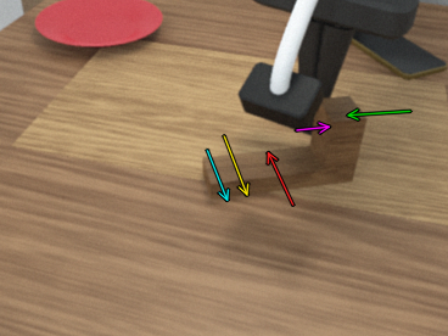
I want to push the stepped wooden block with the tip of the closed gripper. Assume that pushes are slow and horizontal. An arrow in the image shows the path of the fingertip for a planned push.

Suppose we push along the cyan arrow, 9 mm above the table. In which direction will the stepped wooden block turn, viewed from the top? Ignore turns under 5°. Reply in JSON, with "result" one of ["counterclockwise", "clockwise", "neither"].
{"result": "counterclockwise"}
